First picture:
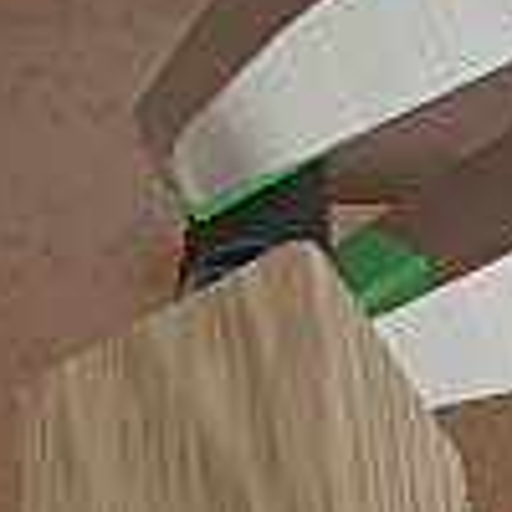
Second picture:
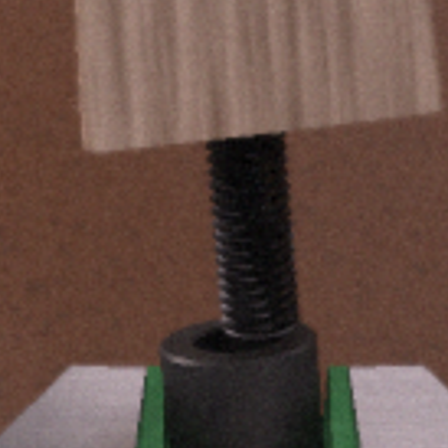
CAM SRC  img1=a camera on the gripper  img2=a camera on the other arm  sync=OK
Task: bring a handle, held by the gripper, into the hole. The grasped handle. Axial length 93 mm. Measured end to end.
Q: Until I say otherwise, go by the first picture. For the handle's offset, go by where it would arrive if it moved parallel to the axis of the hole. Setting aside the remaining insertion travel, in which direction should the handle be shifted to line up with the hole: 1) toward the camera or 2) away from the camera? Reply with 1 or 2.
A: 2
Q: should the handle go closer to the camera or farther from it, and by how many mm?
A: farther from the camera, 1.6 mm
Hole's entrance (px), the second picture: (237, 337)
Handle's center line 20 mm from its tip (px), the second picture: (244, 130)
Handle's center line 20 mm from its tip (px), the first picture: (242, 414)
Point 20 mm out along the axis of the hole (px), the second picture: (219, 136)
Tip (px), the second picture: (261, 326)
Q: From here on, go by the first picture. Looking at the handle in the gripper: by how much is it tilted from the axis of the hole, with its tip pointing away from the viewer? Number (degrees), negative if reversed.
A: +2.7
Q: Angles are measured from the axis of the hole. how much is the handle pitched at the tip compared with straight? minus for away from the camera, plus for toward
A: -2.7°
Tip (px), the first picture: (231, 295)
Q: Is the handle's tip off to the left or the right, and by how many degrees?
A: The left, 5.6°
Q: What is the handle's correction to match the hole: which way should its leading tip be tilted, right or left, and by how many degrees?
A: Right, 5.6 degrees
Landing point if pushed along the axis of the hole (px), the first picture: (231, 292)
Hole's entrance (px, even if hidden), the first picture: (252, 307)
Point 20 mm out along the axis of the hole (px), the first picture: (243, 433)
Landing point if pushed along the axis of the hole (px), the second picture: (261, 331)
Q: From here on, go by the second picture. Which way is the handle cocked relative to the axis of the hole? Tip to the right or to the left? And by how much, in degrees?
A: 0.1 degrees right
